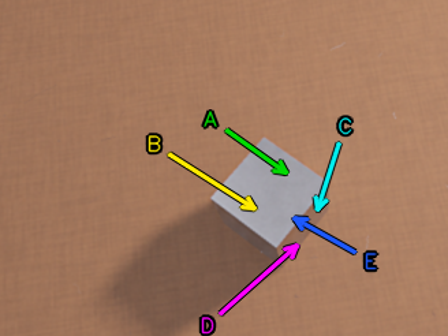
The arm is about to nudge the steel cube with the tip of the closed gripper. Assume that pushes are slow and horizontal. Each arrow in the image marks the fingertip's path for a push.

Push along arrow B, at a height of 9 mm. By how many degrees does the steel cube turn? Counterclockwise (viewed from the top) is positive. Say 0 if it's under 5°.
21
